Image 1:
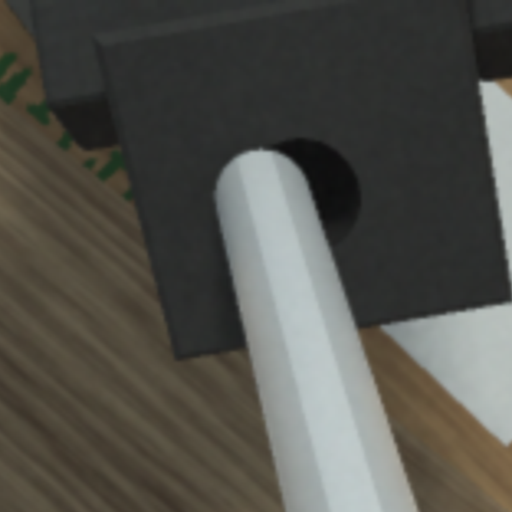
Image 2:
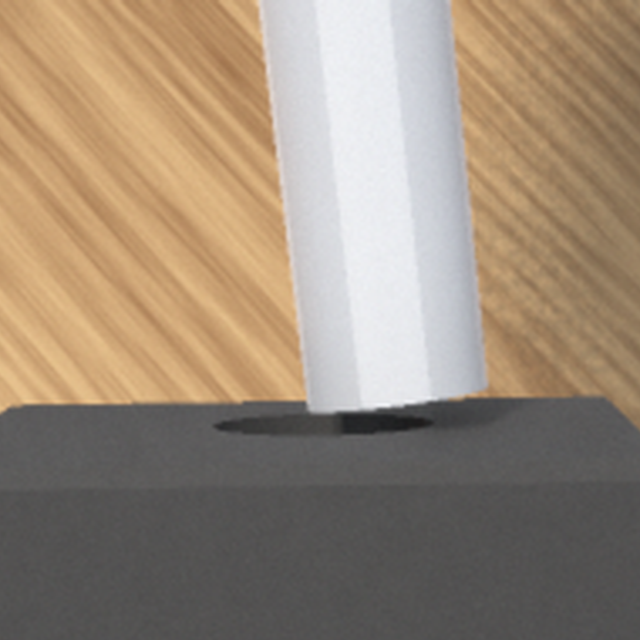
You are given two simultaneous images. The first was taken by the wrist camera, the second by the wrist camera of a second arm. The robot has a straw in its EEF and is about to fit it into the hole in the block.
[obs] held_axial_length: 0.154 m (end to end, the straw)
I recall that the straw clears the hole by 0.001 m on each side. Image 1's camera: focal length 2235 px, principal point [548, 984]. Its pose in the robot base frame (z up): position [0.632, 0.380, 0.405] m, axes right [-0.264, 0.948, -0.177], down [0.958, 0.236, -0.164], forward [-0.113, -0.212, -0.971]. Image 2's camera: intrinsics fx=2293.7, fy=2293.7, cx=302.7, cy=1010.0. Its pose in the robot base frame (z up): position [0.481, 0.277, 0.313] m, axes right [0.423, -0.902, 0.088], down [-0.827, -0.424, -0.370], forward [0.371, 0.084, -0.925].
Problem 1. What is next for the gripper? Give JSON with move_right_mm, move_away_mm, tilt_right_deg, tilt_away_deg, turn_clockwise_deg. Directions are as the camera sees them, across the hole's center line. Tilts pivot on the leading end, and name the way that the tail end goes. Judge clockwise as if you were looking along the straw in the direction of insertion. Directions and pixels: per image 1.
{"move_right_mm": 3.7, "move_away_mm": 0.0, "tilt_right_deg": -6, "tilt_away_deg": 1, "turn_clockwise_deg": 0}
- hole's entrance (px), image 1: [303, 197]
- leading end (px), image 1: [262, 198]
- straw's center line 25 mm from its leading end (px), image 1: [289, 292]
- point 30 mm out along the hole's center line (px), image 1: [300, 315]
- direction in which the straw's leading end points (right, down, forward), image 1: [-0.19, -0.59, 0.79]
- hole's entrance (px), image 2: [323, 424]
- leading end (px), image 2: [397, 398]
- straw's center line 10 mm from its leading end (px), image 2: [373, 174]
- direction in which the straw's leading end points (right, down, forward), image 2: [0.13, 0.94, 0.32]
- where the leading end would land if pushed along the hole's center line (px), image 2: [397, 425]
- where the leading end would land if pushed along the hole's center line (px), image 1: [262, 193]

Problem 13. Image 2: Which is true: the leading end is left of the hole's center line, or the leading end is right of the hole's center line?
right

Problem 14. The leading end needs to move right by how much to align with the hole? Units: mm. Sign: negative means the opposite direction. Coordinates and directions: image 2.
-4
